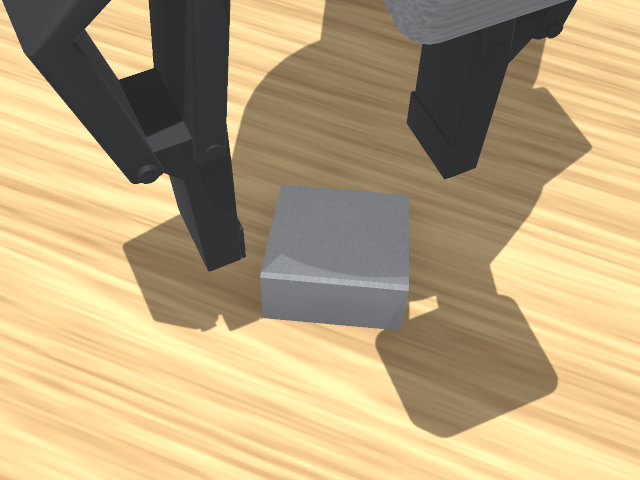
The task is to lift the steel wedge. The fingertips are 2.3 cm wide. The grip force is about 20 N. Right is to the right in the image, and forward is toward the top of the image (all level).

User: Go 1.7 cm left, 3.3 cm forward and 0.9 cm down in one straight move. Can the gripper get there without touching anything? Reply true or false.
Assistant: true
